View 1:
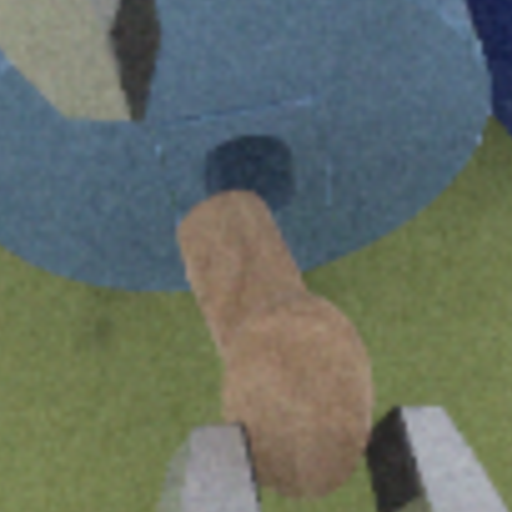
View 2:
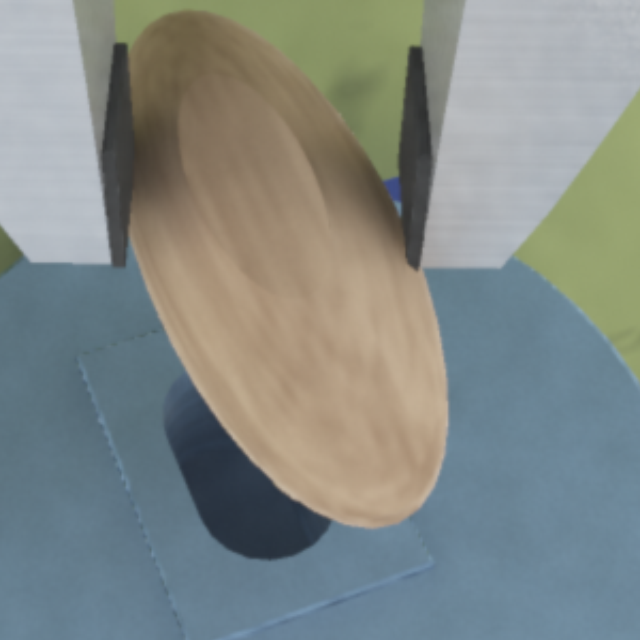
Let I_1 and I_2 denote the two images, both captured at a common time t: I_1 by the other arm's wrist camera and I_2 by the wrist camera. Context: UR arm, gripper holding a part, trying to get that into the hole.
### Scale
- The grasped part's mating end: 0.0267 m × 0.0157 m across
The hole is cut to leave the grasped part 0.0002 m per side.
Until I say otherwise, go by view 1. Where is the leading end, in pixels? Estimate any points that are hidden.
(224, 236)

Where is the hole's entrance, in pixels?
(250, 179)

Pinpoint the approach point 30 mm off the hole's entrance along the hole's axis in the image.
(278, 326)

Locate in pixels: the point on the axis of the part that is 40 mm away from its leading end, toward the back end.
(314, 435)

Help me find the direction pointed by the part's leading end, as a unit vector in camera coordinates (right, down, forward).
[-0.43, -0.70, 0.57]

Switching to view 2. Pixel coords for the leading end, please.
(313, 400)

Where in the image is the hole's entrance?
(248, 454)

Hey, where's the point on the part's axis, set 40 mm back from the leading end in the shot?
(259, 209)

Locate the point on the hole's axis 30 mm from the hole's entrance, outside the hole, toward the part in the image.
(259, 309)

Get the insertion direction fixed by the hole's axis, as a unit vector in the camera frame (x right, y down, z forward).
[-0.03, 0.61, 0.79]

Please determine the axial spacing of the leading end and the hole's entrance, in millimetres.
12.2 mm

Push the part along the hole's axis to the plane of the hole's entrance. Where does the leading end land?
(305, 454)

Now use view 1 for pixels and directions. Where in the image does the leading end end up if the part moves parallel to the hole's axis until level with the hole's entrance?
(214, 178)

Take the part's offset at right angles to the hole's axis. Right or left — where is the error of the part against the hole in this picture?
Left

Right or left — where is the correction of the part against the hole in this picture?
Right

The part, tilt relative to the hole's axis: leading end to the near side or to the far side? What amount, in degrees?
Far side, 1°

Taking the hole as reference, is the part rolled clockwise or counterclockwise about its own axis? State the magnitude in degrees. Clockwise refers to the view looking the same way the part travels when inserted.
Clockwise, 1°

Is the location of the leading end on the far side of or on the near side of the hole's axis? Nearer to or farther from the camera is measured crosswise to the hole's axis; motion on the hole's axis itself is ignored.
Near side

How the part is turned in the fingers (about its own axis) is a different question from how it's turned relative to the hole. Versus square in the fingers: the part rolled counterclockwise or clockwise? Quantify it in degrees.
Counterclockwise, 22°

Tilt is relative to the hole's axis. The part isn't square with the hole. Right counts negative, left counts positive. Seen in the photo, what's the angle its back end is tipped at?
-12°

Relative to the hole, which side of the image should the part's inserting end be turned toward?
Right
